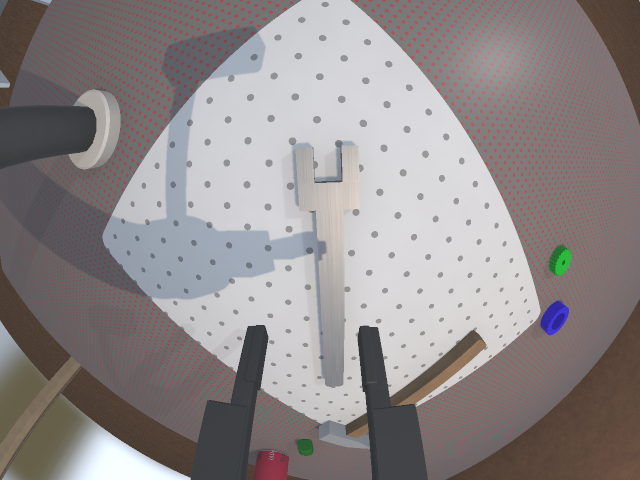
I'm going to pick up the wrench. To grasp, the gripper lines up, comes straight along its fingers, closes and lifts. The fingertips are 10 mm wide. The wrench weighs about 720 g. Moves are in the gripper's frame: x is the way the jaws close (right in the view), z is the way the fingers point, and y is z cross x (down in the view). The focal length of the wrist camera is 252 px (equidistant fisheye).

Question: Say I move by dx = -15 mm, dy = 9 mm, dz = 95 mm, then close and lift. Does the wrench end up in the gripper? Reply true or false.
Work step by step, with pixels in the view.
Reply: Open fingertips: (269, 247) and (328, 247)
Their height above the table: 10 mm
Way in: a finger hits the wrench at (329, 256).
Answer: false
